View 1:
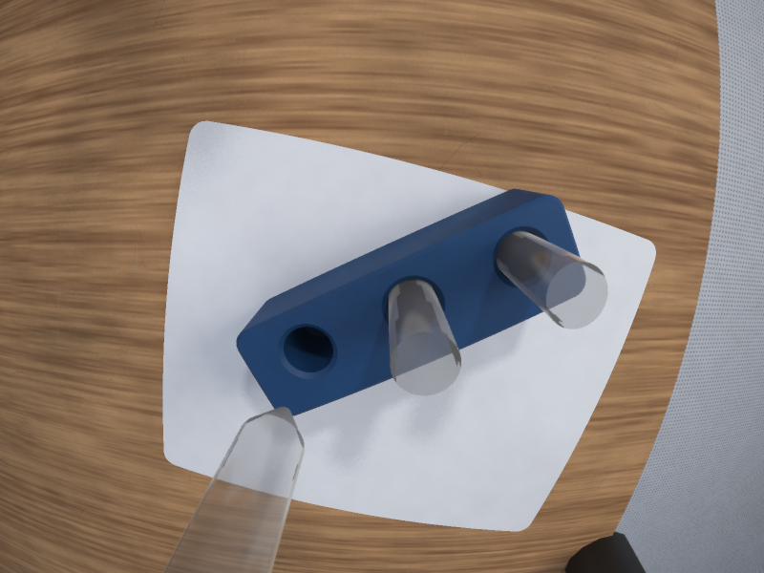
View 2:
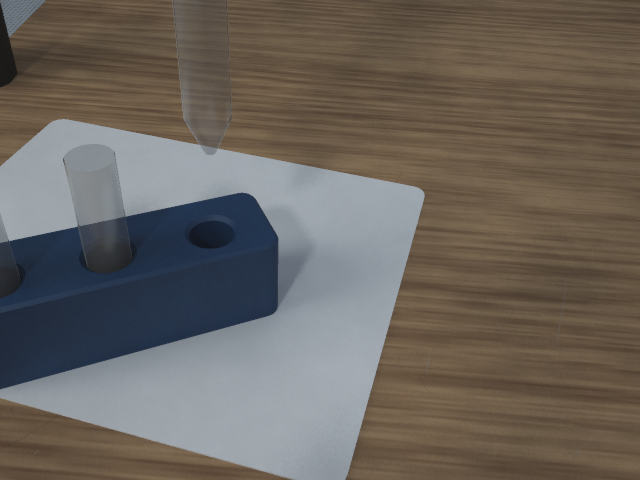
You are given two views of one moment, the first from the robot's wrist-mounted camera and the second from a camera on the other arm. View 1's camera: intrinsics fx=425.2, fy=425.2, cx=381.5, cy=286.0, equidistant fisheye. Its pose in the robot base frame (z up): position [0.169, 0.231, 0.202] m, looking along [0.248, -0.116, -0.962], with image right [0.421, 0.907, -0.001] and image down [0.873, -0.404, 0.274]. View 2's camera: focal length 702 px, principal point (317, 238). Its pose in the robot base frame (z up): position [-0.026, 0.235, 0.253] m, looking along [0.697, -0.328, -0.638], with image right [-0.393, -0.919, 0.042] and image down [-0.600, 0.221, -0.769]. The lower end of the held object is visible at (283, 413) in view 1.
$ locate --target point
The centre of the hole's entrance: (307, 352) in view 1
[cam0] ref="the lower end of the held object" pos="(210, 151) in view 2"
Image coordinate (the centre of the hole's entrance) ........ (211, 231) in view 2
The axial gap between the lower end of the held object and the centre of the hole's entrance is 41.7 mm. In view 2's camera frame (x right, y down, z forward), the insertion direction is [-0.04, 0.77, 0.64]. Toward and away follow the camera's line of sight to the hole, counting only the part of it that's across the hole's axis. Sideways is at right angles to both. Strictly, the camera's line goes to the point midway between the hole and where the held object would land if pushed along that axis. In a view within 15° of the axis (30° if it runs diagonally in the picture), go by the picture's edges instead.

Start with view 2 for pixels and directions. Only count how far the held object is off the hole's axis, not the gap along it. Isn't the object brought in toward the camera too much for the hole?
No

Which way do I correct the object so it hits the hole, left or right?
left

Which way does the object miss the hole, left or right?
right

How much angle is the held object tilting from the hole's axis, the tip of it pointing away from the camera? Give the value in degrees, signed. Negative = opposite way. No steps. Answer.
2
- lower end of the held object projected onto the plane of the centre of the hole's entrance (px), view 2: (215, 227)
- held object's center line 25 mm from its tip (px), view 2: (206, 100)
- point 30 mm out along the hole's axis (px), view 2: (207, 177)
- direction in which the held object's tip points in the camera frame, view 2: [-0.05, 0.74, 0.67]
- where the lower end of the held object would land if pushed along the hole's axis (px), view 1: (304, 358)
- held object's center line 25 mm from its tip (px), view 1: (265, 458)
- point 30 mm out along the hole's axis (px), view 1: (293, 388)

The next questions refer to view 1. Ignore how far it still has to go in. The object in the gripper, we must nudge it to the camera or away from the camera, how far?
To the camera, 3.2 mm.

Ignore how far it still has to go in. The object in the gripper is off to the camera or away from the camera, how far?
Away from the camera, 3.2 mm.
